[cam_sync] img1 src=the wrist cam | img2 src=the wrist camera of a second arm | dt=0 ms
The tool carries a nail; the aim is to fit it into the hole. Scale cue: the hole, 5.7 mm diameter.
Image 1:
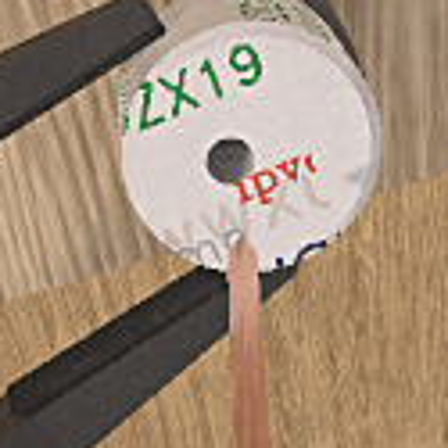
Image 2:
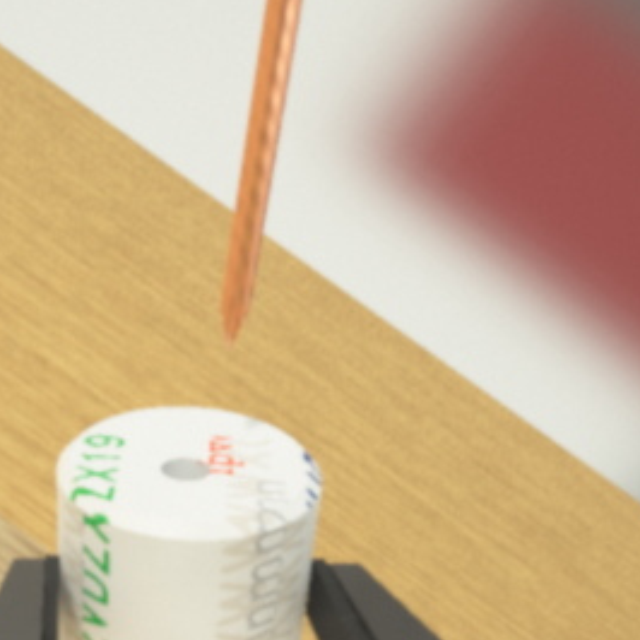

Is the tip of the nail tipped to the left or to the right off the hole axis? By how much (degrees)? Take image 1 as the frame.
right, 5 degrees
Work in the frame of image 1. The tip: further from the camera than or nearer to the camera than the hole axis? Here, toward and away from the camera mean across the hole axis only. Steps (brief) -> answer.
Image 1: tip at [241, 237], hole at [230, 161]
Image 2: tip at [228, 346], hole at [185, 469]
Let g be the gap along the axis, d the offset away from image 1's camera, and s the offset to the right in image 1
s ≈ -1.2 mm
In image 1 it looks 8.2 mm out along the axis: 0.29 g + 0.96 d + 0.01 s = 8.2
In image 2 it looks 13.0 mm out along the axis: 0.88 g - 0.06 d + 0.48 s = 13.0
Solving: g = 15.7 mm, d = 3.8 mm
Final answer: further
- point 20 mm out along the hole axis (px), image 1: [246, 214]
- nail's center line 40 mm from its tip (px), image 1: [251, 434]
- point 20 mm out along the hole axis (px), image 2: [195, 300]
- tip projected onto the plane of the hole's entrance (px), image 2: [218, 478]
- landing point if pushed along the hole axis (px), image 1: [229, 194]
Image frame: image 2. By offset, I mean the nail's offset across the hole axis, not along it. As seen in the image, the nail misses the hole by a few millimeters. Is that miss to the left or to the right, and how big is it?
To the right, 3.7 mm
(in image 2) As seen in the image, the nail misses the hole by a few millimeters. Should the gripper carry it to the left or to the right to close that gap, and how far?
To the left, 3.7 mm
